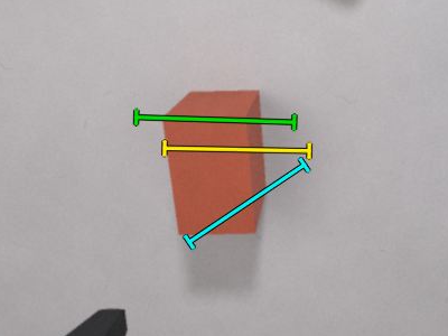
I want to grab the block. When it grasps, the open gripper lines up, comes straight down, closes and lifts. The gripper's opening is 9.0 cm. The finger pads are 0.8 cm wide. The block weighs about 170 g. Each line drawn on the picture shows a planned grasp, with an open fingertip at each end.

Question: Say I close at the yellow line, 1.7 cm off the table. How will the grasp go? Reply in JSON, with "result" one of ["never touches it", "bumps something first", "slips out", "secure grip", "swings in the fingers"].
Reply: {"result": "secure grip"}
